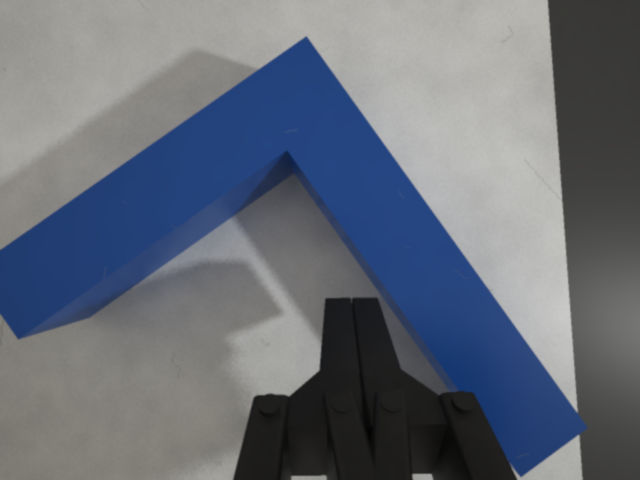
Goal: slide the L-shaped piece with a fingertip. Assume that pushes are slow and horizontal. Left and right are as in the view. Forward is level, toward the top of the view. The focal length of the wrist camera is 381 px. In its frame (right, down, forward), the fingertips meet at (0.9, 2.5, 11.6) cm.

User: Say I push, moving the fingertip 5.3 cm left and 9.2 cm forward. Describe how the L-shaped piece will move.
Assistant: It slides along with almost no turn.

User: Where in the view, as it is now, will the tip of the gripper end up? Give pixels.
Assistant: (176, 24)

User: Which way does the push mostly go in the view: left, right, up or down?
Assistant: up

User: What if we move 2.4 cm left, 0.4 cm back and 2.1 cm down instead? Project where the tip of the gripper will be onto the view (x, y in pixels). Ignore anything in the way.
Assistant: (278, 323)

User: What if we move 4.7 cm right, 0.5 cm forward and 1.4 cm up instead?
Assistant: (529, 312)

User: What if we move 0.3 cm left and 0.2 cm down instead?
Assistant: (339, 321)
